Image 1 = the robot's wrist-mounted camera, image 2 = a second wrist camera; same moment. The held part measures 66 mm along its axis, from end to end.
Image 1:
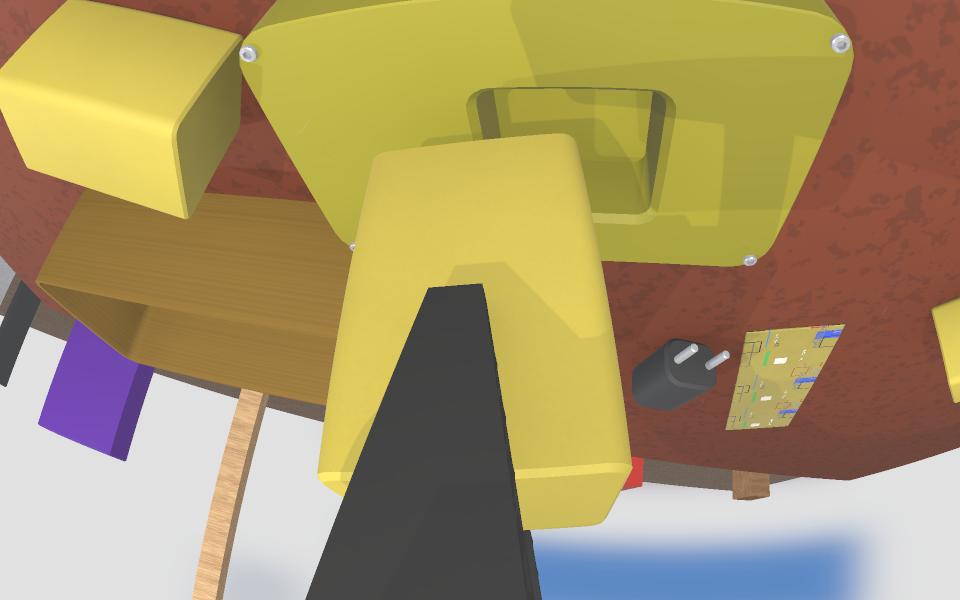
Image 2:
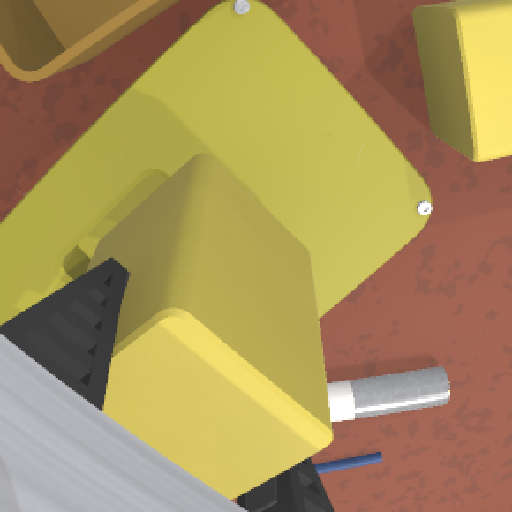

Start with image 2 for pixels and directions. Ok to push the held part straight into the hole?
Not yet. Swing the held part's back end 10° nearer to the camera, pivoting on its tip. Move the held part 12.3 mm to the left and 15.2 mm further from the camera. Then guide it straight in.
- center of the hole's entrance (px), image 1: (572,163)
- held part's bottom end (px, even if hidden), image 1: (483,212)
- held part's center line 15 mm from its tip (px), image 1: (484,263)
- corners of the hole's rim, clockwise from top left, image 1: (472,95), (669,97), (649,220), (496,216)
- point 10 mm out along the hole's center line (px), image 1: (571,193)
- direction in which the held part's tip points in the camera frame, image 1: [0.00, -0.82, 0.58]
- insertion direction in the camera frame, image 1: [0.13, -0.87, 0.48]
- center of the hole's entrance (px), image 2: (154,269)
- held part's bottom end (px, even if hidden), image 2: (203,251)
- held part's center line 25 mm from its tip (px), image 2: (195,306)
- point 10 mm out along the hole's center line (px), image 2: (151,283)
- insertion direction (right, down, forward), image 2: [-0.03, -0.31, 0.95]
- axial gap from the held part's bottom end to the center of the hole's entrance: 17.2 mm
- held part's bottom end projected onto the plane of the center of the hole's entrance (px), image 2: (205,229)
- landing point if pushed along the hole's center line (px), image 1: (492,158)
